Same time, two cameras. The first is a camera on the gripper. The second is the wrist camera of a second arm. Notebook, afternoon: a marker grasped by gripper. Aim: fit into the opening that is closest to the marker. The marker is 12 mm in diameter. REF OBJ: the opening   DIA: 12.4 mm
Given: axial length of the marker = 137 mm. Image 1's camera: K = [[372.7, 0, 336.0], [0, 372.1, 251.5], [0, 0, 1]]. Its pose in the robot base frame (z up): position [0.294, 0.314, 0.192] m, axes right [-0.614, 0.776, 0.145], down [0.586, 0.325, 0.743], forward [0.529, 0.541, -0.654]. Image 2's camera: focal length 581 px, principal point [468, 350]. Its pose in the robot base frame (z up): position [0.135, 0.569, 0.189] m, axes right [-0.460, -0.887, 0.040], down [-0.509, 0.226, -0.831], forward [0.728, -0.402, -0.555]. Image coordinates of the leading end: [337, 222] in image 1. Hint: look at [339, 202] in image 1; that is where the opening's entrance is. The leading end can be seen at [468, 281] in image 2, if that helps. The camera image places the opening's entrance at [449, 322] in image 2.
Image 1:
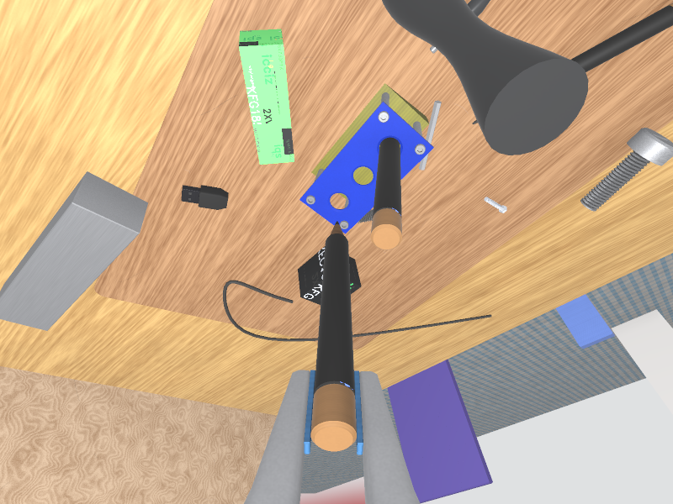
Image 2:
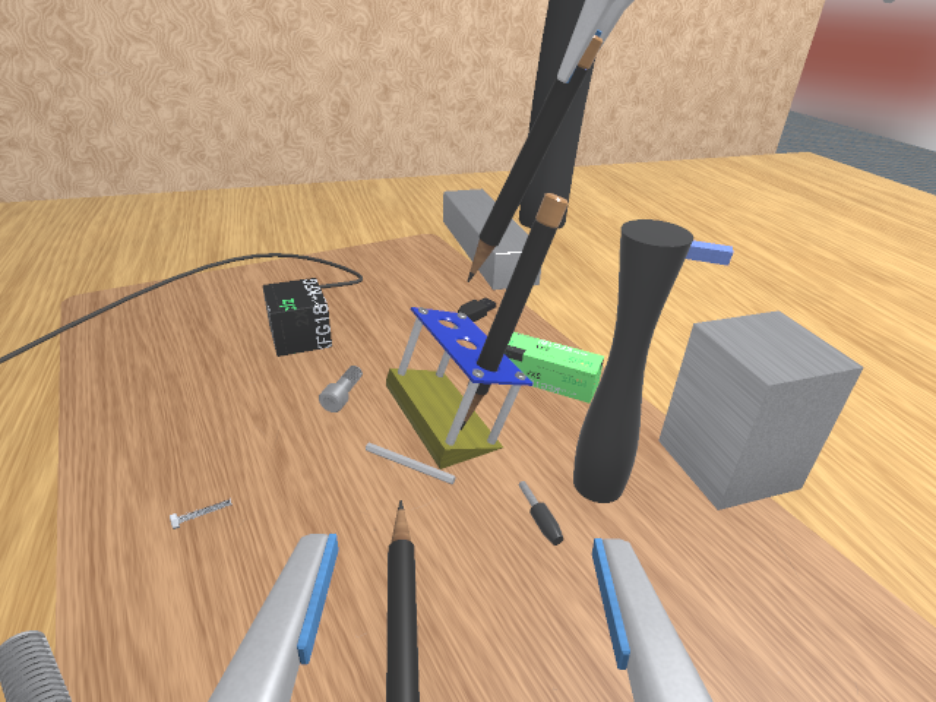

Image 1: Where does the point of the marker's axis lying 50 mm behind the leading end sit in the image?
[336, 265]
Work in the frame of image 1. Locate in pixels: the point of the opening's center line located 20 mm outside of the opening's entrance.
[335, 218]
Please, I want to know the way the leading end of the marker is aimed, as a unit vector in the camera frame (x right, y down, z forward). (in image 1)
[0.01, -0.48, 0.88]
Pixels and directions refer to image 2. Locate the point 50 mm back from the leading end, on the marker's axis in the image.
[506, 204]
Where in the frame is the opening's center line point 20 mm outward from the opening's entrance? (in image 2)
[460, 292]
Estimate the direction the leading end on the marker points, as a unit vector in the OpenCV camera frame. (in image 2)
[-0.41, 0.75, 0.52]
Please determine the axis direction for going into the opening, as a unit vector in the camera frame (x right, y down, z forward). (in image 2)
[-0.34, 0.86, 0.38]
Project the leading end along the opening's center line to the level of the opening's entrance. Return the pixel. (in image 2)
[451, 325]
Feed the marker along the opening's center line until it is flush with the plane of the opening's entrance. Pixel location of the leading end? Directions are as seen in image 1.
[342, 198]
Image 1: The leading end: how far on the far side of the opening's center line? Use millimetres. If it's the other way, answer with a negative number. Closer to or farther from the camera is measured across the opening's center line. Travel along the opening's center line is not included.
-3.2
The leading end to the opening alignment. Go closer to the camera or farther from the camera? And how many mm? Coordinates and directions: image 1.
Farther, 3.2 mm
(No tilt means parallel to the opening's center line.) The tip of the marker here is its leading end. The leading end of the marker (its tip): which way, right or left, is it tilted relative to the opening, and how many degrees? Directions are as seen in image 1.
Left, 5°
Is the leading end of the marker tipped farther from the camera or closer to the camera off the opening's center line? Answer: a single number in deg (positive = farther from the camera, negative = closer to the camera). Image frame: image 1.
9
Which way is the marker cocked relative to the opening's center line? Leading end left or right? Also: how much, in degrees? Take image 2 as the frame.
Left, 5 degrees
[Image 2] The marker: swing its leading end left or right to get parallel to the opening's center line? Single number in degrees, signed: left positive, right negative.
-5
